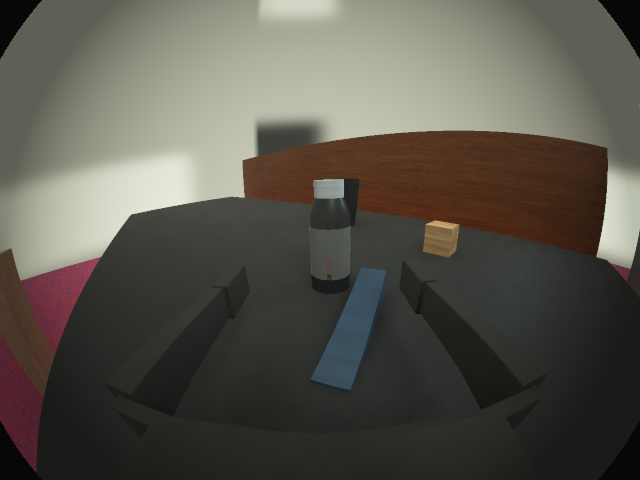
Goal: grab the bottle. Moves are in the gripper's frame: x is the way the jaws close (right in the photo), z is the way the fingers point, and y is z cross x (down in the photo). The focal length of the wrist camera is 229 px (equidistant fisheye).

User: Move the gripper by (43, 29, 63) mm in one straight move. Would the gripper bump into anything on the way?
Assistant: Yes.
